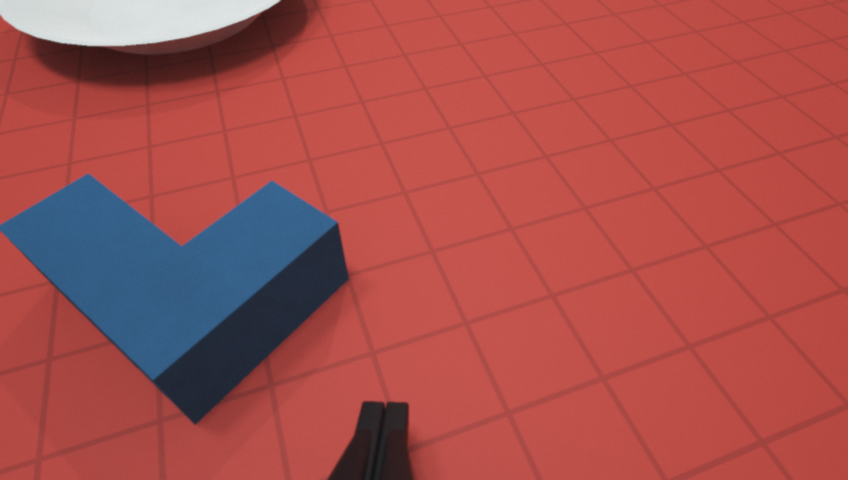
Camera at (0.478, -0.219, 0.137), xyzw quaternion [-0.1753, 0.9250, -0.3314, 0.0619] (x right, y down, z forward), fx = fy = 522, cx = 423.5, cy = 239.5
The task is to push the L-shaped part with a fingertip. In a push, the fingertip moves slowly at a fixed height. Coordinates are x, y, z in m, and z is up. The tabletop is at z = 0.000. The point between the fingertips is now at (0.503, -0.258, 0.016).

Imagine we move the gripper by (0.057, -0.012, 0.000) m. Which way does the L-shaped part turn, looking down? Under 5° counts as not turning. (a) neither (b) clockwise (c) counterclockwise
a
